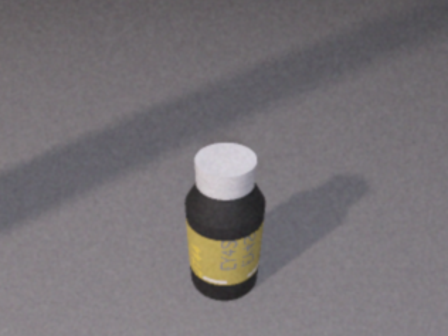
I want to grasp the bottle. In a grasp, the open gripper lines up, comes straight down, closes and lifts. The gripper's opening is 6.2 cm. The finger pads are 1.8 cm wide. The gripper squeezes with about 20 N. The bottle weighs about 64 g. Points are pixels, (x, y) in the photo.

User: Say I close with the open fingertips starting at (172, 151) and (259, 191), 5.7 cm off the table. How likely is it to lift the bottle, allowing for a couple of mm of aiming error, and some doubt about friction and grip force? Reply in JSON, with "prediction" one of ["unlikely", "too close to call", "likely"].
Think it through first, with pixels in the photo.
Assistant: Way in: a finger hits the bottle at (252, 161).
Answer: {"prediction": "unlikely"}
